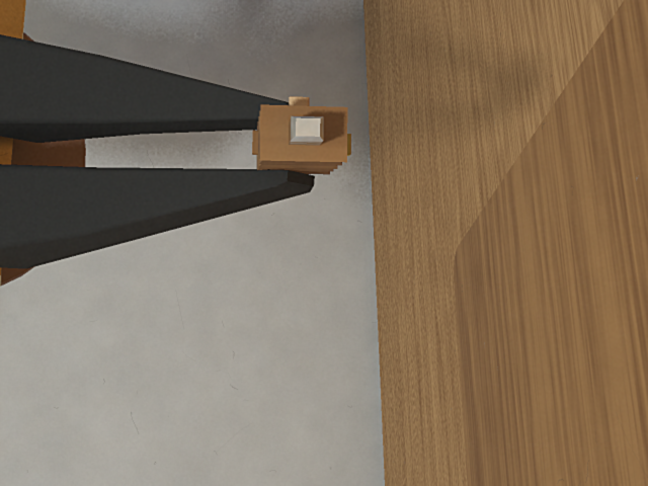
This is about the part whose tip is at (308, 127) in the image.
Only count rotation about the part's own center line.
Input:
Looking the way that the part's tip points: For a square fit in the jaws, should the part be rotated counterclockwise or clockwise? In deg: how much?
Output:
counterclockwise, 4 degrees

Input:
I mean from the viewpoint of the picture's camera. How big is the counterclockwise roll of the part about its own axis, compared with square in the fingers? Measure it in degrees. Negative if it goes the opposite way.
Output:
4
